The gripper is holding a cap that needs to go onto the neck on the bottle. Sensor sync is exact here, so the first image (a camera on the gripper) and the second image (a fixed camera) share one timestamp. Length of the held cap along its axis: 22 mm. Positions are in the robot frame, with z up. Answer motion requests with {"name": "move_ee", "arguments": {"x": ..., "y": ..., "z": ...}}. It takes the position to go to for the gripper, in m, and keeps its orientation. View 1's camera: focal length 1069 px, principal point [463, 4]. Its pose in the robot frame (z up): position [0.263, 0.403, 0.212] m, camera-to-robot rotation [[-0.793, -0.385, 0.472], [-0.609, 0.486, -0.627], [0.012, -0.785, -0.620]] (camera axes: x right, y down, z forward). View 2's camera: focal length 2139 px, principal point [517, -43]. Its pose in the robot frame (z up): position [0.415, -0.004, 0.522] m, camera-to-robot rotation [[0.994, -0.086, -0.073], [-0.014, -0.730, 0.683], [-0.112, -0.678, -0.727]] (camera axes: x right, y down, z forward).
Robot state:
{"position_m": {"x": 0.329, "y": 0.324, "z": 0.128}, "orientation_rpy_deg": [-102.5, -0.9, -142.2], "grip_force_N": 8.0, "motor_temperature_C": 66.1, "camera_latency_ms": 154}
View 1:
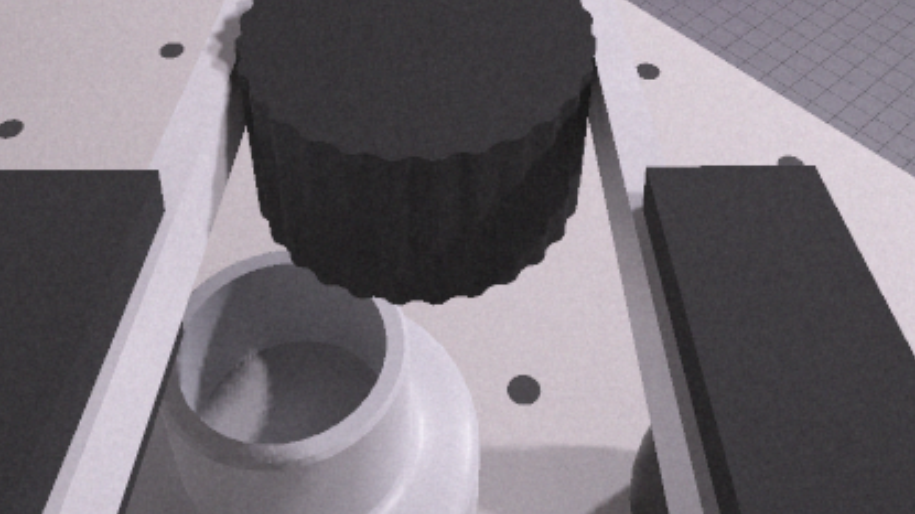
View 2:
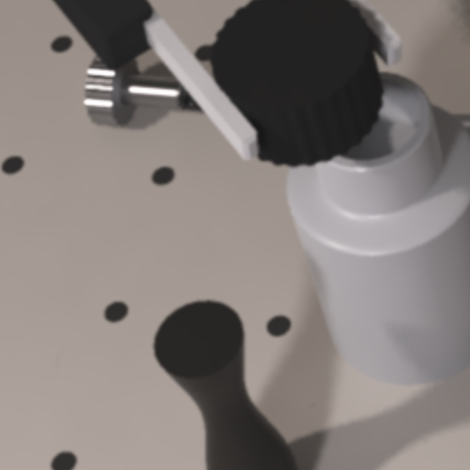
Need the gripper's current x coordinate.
0.329

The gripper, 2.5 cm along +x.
{"name": "move_ee", "arguments": {"x": 0.354, "y": 0.324, "z": 0.128}}
